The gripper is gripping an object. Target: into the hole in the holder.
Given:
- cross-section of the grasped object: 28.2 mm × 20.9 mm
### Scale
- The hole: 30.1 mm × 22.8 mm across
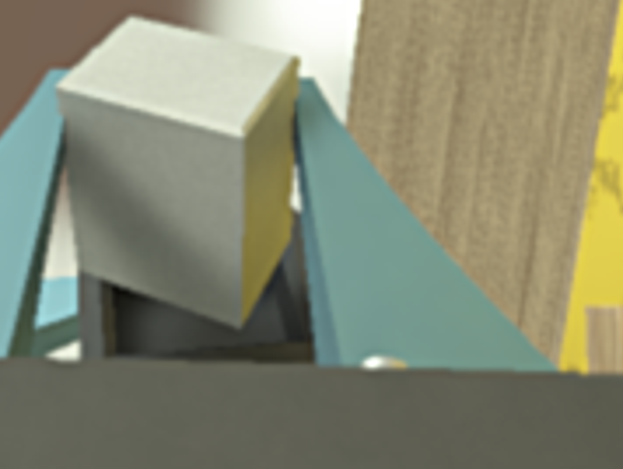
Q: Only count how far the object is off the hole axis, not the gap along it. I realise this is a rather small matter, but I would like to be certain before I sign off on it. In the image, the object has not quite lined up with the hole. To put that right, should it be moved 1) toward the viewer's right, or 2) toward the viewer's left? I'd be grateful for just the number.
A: 1
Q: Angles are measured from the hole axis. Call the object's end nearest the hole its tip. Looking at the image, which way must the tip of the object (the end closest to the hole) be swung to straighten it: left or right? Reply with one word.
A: left
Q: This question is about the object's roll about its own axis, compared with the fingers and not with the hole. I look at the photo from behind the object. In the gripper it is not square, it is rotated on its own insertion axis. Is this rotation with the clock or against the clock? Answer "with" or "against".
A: with
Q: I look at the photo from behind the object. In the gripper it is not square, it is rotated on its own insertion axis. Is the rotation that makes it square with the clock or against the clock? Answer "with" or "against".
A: against
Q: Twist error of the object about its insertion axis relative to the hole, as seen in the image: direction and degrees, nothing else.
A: clockwise 33°
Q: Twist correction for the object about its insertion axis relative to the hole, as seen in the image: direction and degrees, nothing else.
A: counterclockwise 33°
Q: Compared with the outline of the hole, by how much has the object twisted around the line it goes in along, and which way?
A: Clockwise, 33°.
